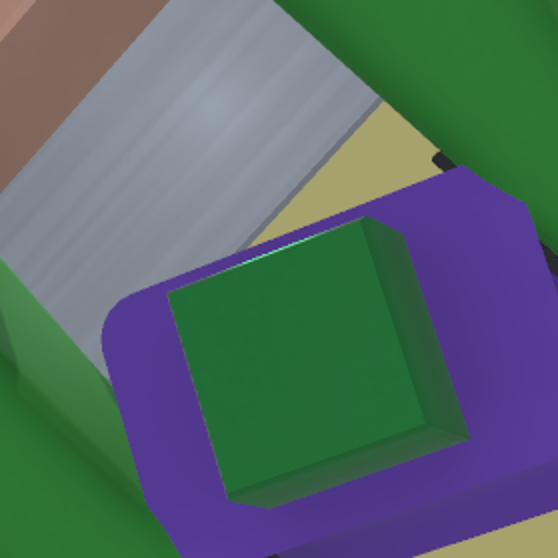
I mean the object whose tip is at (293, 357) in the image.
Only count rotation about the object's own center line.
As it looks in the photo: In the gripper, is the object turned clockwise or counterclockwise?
Clockwise
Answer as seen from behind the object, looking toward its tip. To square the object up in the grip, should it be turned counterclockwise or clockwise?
Clockwise
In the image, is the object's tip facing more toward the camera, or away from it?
Toward
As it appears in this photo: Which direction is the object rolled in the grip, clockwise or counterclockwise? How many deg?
Clockwise, 27°
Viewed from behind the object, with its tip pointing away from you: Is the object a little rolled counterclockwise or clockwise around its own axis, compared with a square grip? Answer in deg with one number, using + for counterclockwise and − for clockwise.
27
